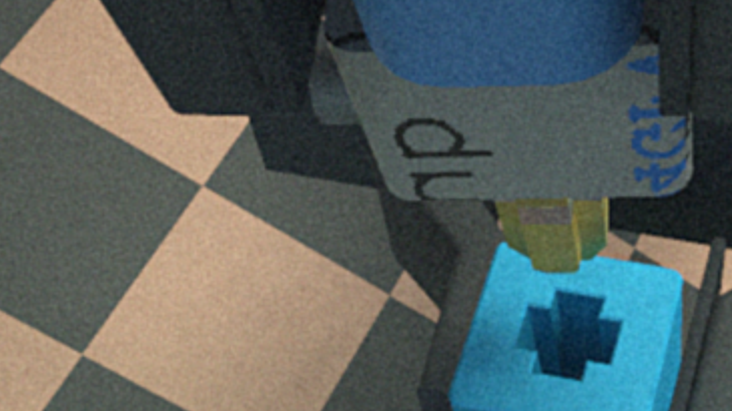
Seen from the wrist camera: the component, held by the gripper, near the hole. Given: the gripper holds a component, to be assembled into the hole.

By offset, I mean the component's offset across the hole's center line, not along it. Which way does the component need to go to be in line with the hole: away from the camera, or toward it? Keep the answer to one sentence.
It needs to go toward the camera.

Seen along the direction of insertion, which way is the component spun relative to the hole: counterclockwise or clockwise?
It's spun counterclockwise.

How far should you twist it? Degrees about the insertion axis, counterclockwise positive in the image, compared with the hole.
-11.7

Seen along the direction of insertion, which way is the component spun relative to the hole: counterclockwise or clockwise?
It's spun counterclockwise.

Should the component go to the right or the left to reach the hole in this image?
The left

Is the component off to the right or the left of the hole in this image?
The right

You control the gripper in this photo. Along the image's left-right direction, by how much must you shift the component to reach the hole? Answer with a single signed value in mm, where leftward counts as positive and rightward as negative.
+0.6 mm

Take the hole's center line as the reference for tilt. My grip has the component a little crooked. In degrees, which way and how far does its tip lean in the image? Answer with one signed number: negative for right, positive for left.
-1.9°

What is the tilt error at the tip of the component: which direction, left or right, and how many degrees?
Right, 1.9°

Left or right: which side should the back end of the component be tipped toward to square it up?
Right
